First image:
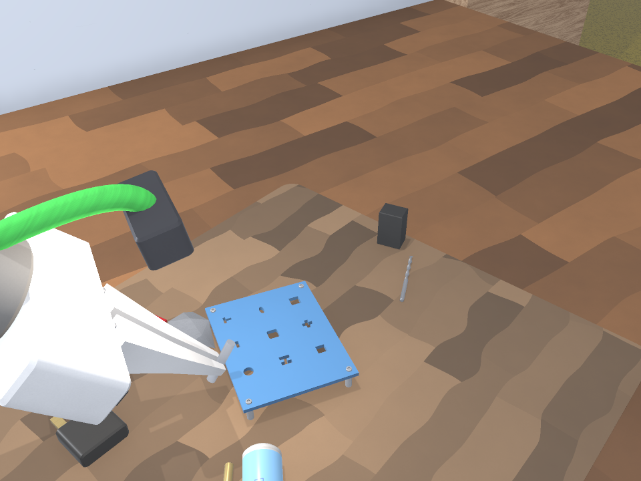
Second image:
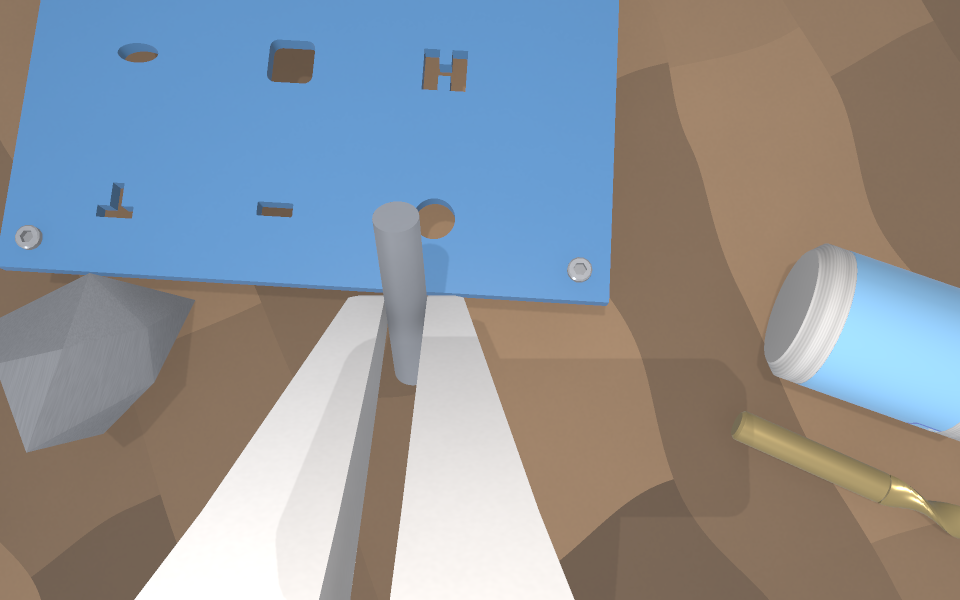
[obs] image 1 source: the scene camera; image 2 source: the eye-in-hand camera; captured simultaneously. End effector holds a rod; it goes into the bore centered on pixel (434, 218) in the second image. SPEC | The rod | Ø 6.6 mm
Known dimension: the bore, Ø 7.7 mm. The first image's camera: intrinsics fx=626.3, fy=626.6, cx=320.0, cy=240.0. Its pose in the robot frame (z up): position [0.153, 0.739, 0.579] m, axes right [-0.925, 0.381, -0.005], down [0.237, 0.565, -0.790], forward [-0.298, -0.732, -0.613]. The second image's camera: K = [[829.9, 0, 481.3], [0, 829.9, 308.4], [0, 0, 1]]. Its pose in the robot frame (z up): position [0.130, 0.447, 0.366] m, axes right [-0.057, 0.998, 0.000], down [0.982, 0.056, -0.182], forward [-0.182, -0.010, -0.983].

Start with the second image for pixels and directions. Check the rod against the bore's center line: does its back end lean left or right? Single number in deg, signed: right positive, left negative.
-1

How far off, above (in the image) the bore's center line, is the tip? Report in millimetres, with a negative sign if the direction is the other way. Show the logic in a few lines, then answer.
Tip at (414, 369), bore at (434, 218)
Gap along the axis ≈ 1.9 mm
Pushed straight in, it lands at (415, 371)
Its miss has a component of 152.4 px down in the image
Scale that way ≈ 5.52 px/mm
Offset = 152.4 / 5.52 = 27.6 mm
Answer: -27.6

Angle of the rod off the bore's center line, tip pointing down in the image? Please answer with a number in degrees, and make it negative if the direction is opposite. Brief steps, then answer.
Tip at (414, 369)
30 mm back along its center line: (398, 242)
If it were straight, that would be at (396, 345)
The difference has a component of 109.7 px up in the image
At about 6.94 px/mm, that's 109.7 / 6.94 = 15.8 mm
Its back end leans asin(15.8 / 30) = 32° that way, so its tip points down in the image
Answer: +32

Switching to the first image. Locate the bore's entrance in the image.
(248, 371)

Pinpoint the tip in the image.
(210, 379)

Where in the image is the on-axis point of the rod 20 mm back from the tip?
(222, 358)

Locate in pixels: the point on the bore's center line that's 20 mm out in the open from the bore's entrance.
(246, 352)

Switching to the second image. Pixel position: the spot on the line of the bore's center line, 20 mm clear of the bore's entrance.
(426, 181)

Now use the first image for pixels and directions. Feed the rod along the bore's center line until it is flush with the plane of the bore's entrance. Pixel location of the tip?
(211, 381)
